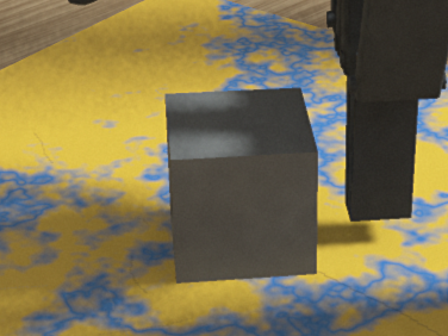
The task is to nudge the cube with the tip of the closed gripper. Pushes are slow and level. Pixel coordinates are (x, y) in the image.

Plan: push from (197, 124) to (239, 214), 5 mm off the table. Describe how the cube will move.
It slides along with almost no turn.
